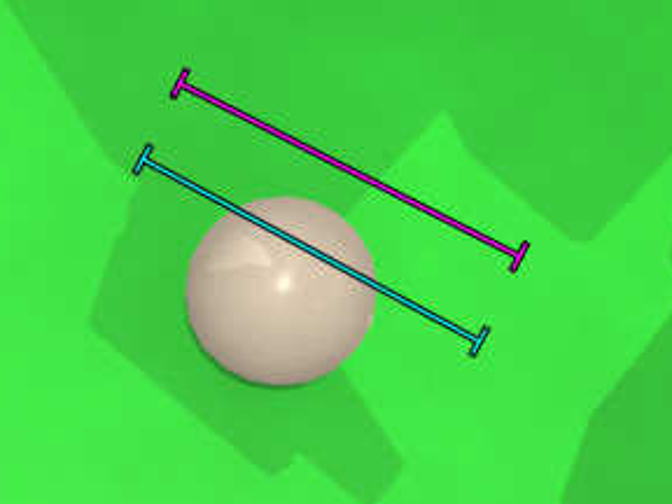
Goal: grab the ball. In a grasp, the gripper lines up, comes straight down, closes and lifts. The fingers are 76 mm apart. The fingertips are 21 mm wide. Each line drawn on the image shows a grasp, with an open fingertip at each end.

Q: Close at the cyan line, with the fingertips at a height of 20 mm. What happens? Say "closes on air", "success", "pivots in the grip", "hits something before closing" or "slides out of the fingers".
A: success
